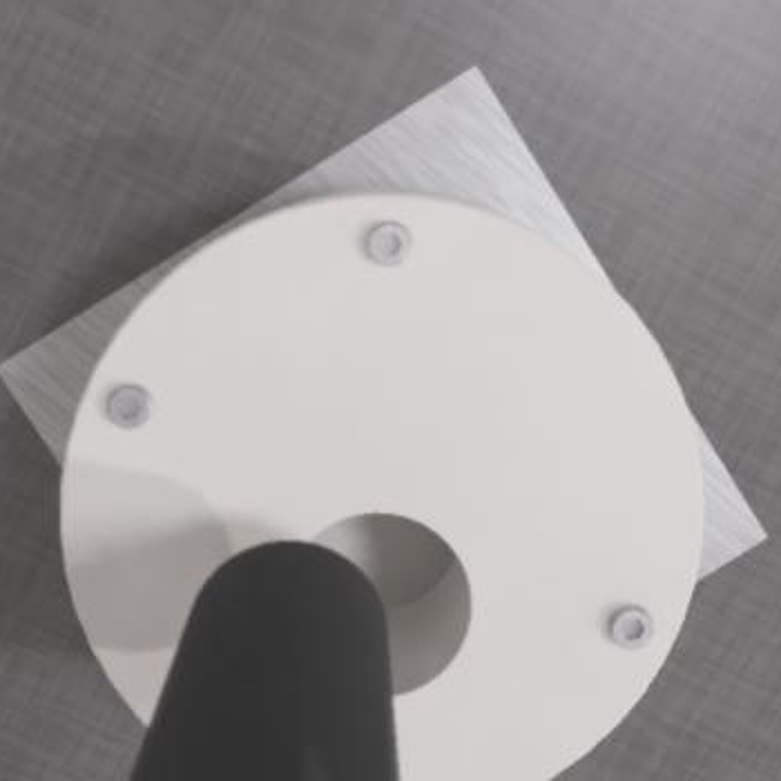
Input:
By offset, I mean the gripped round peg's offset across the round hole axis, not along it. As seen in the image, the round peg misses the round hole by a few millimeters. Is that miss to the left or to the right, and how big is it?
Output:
To the left, 12.3 mm
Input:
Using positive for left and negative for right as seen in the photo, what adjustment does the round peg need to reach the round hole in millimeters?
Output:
-12.3 mm
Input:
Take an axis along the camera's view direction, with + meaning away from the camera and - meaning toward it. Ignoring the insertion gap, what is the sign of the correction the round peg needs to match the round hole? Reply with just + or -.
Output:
+
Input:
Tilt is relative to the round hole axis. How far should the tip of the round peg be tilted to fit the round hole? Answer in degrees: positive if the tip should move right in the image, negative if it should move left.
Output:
+2°
